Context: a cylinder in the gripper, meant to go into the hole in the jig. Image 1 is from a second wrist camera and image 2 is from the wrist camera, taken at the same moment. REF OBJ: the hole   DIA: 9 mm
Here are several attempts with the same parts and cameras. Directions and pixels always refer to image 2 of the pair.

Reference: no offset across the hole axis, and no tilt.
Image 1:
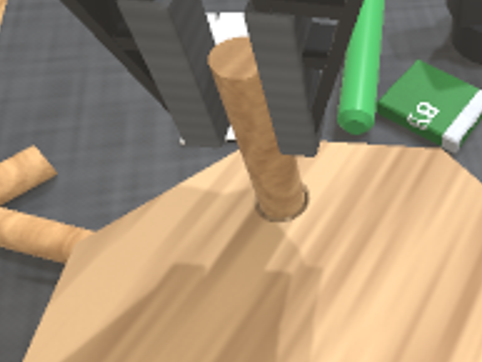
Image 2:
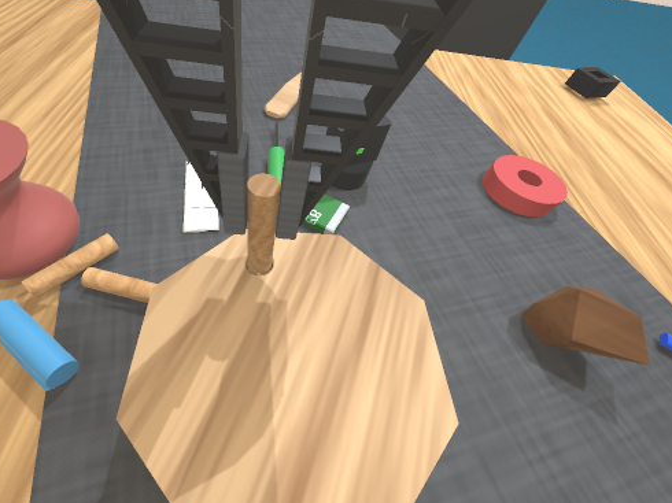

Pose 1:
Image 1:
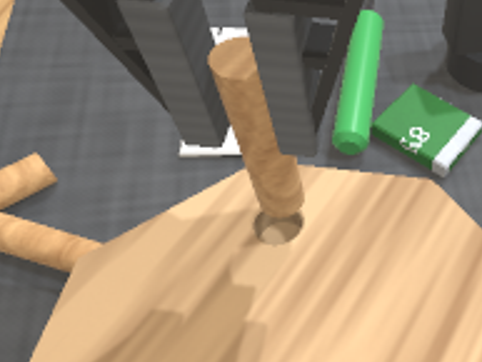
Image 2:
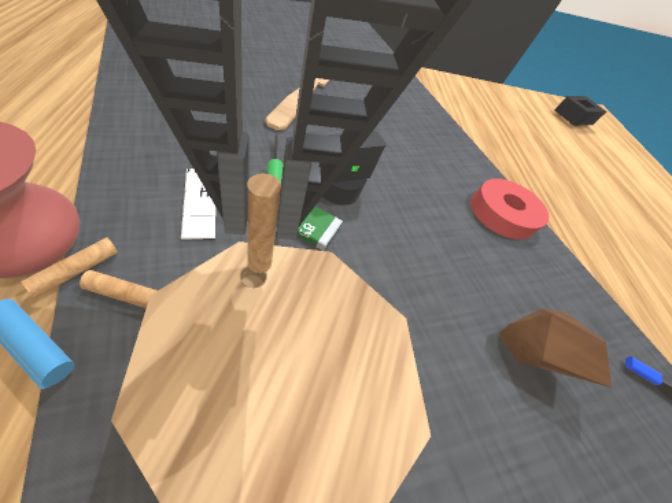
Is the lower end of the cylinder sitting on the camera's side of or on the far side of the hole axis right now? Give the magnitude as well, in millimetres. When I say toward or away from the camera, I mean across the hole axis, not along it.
1 mm to the far side
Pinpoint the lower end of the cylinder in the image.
(259, 262)
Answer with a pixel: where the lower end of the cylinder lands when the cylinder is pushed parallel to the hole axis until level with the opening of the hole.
(257, 274)
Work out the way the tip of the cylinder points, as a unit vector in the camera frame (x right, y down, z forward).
[-0.10, 0.56, 0.82]
